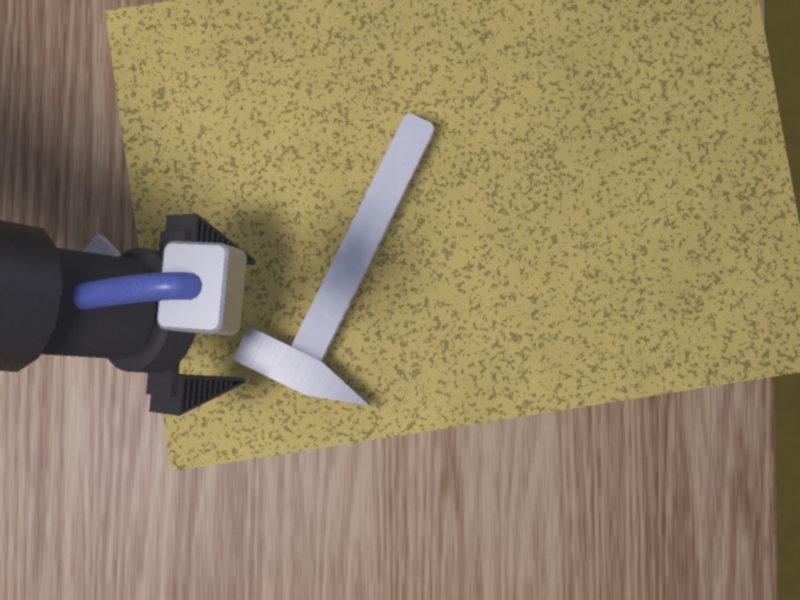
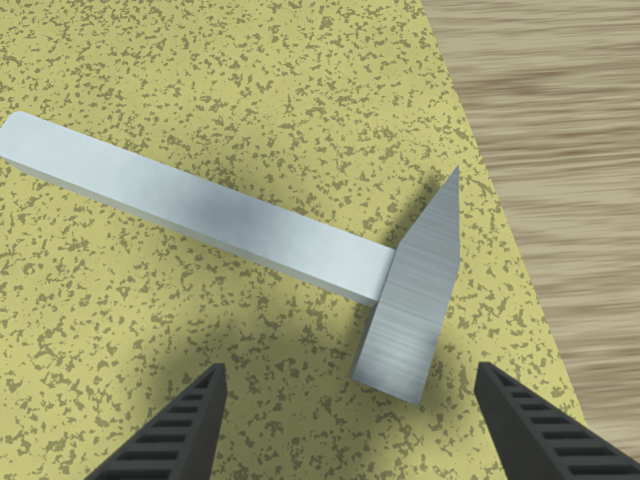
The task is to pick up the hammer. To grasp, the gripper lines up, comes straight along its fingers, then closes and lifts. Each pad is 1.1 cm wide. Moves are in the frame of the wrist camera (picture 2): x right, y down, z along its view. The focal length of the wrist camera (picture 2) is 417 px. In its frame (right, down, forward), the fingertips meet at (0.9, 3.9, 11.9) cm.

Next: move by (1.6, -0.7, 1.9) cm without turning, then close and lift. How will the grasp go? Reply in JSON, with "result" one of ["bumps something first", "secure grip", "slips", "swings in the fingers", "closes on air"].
{"result": "closes on air"}

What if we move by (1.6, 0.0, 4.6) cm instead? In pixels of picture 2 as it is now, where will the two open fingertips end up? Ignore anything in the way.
(294, 339) and (473, 338)

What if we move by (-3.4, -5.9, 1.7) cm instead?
(132, 177) and (351, 177)

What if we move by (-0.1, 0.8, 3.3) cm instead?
(242, 370) and (437, 368)
